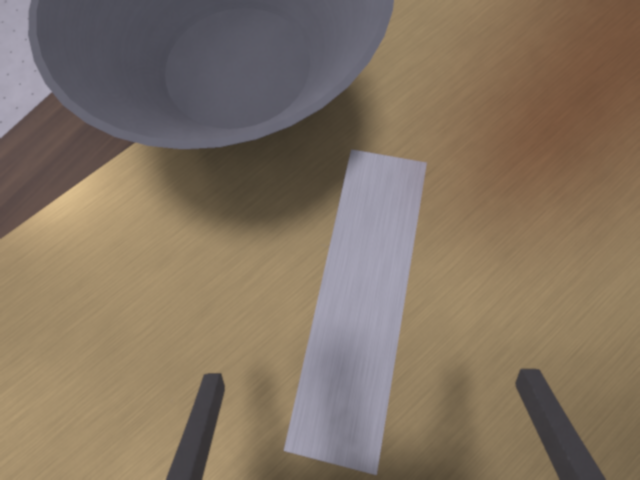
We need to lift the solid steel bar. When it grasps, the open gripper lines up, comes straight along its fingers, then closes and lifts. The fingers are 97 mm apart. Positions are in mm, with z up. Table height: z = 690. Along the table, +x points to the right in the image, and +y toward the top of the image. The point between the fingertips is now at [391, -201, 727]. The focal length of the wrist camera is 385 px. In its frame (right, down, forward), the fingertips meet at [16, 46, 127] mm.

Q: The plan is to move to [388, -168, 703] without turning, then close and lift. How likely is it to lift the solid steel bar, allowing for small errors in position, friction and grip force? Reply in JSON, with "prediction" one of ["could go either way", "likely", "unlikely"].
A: {"prediction": "could go either way"}

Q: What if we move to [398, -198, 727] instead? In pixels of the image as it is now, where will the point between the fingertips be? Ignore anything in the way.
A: [391, 367]

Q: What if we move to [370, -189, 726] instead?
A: [306, 341]
